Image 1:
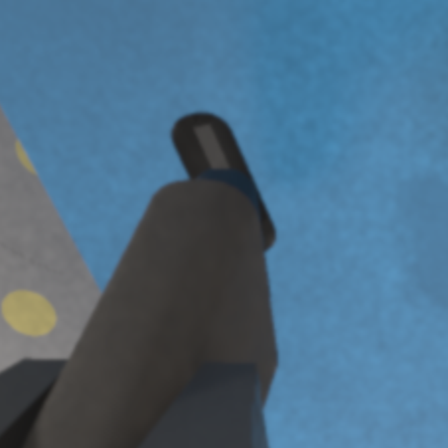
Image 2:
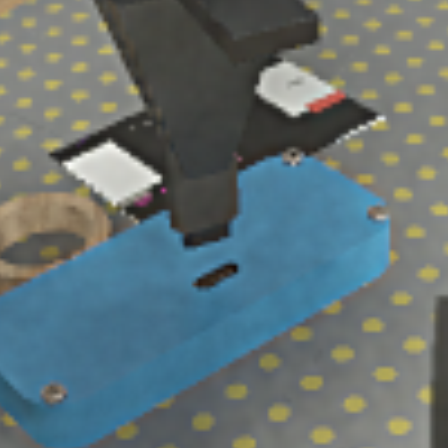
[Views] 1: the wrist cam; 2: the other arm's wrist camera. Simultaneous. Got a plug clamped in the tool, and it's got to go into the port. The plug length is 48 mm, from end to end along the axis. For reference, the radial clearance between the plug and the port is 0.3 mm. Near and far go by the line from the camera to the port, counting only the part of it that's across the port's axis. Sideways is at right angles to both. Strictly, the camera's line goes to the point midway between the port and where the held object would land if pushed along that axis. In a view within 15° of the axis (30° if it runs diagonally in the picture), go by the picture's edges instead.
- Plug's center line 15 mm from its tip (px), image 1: [188, 356]
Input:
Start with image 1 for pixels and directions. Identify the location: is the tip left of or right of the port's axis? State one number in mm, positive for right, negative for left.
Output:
+2.3
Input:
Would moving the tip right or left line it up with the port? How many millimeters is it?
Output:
Left, 2.3 mm
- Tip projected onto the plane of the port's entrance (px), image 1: [259, 179]
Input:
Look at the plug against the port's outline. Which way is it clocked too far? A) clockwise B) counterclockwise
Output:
A
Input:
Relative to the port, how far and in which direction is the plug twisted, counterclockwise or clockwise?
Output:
It's twisted 15.5° clockwise.
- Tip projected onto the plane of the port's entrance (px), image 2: [209, 270]
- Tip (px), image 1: [234, 242]
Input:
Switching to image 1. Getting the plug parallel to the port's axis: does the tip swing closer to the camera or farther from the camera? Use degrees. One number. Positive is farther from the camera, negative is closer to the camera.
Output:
0.0
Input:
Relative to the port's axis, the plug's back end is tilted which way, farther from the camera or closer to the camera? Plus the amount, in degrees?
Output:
0.0 degrees
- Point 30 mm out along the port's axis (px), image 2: [207, 176]
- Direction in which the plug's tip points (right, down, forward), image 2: [0.01, 0.73, 0.68]
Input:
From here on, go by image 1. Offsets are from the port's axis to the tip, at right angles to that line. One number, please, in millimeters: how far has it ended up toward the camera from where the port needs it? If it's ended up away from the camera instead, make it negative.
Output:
+1.9 mm
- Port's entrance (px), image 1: [224, 186]
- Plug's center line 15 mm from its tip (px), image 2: [202, 189]
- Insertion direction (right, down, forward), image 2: [0.01, 0.73, 0.68]
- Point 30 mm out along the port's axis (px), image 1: [126, 409]
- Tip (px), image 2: [206, 239]
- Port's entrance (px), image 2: [216, 276]
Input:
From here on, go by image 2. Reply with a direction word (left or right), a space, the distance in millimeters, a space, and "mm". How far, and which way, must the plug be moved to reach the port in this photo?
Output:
right 1.5 mm
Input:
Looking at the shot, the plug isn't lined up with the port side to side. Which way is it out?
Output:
Left
